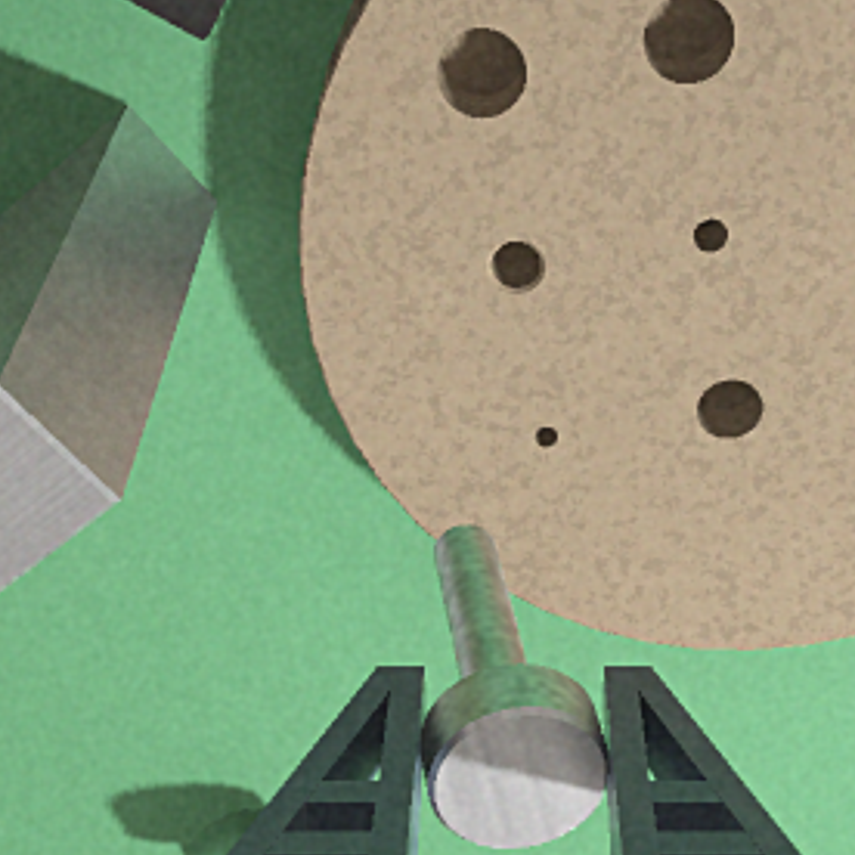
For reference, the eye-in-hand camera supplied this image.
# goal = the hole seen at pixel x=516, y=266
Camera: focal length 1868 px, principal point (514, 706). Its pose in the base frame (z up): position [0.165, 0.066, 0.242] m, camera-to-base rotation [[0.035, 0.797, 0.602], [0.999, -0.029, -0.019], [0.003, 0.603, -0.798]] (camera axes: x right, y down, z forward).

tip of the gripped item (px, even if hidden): (463, 546)
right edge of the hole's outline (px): (541, 267)
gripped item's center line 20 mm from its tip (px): (495, 678)
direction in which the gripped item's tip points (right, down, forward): [-0.15, -0.62, 0.77]
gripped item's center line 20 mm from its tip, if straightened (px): (458, 675)
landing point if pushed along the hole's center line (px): (475, 203)

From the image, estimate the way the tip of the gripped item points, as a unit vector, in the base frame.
[-0.03, -0.15, -0.99]

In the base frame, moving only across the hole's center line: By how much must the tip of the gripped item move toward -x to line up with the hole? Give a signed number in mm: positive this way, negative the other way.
-8.7

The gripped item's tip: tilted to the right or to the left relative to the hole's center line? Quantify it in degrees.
9° left

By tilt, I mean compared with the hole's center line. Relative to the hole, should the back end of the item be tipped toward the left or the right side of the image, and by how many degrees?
Toward the left side, 9 degrees

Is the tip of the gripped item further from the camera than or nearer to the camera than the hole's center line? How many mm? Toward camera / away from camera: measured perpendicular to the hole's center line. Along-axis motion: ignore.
8.4 mm nearer

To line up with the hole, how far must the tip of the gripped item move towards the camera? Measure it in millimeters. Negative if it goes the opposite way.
-8.4

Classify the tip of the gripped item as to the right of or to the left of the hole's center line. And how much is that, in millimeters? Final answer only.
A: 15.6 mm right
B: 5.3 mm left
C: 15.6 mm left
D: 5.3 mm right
B

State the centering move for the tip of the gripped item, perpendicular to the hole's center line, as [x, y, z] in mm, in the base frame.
[8.7, 4.8, 0.0]
